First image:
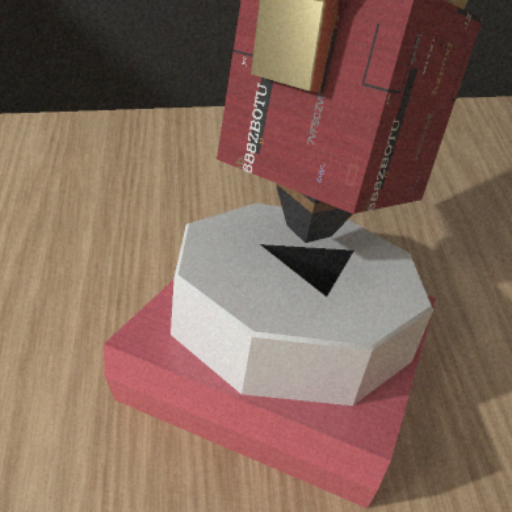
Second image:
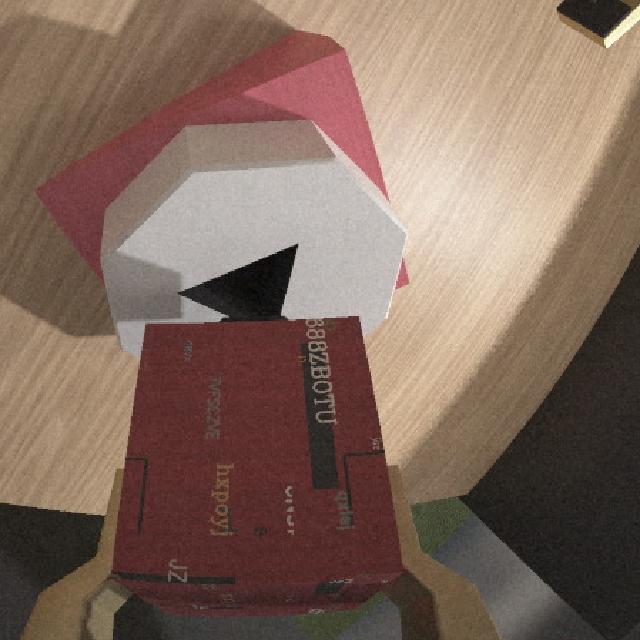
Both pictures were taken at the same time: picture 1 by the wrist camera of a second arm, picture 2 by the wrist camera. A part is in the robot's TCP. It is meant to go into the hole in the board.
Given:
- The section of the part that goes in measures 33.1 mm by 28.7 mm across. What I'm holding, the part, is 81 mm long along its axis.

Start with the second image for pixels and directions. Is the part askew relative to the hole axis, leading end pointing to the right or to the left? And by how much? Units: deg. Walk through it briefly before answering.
Leading end at (254, 327)
50 mm back along its center line: (257, 482)
If it were straight, that would be at (290, 473)
The difference has a component of 34.7 px to the left
At about 4.16 px/mm, that's 34.7 / 4.16 = 8.3 mm
Its back end leans asin(8.3 / 50) = 10° that way, so its leading end points to the right
=> Right, 10 degrees
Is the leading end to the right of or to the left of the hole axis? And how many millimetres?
Left, 1.5 mm
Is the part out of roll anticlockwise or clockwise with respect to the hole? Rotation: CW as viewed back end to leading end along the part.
Clockwise
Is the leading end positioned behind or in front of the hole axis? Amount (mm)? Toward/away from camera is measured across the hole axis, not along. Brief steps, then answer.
The second image: leading end at (254, 327), hole at (250, 293)
The first image: leading end at (307, 235), hole at (313, 262)
Let g be the gap along the axis, d the offset away from the second image's camera, and s the offset to the right in the second image
s ≈ -1.5 mm
In the second image it looks 10.2 mm out along the axis: 0.7 g + 0.72 d = 10.2
In the first image it looks -4.5 mm across the axis (right is positive): -0.92 d - 0.39 s = -4.5
Solving: g = 8.9 mm, d = 5.5 mm
=> Behind, 5.5 mm
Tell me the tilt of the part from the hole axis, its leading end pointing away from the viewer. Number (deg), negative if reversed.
-3
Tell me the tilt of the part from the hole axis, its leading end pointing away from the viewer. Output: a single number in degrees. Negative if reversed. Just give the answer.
-3
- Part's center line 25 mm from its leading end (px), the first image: (324, 169)
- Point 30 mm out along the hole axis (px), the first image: (330, 190)
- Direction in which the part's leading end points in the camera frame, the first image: [-0.20, 0.87, 0.46]
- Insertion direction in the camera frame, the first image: [-0.15, 0.78, 0.61]
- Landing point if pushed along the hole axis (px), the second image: (249, 306)
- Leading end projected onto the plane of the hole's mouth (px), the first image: (303, 255)
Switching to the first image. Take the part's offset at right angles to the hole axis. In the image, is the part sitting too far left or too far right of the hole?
Left
